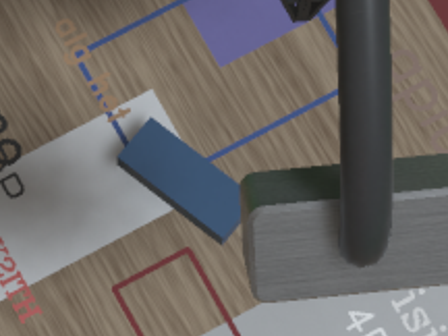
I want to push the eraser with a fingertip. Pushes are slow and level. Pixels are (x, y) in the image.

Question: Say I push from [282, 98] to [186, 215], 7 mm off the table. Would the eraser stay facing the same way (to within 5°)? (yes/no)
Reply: no
